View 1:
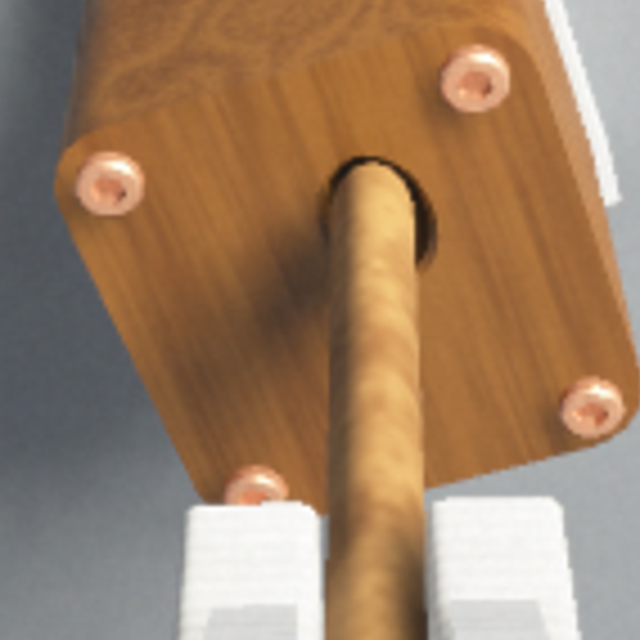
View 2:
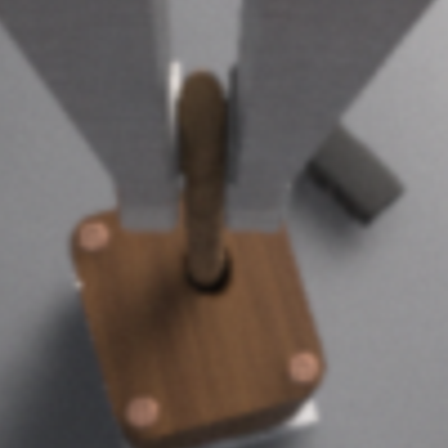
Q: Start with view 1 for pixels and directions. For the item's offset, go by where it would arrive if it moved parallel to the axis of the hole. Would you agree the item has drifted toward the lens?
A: Yes

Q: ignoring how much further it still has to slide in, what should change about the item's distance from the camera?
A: make it farther

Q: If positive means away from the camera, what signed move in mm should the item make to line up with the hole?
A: +1.6 mm

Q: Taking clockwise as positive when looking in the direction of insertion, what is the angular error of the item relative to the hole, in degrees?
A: 16.6°

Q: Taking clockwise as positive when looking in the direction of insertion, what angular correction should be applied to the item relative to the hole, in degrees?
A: -16.6°
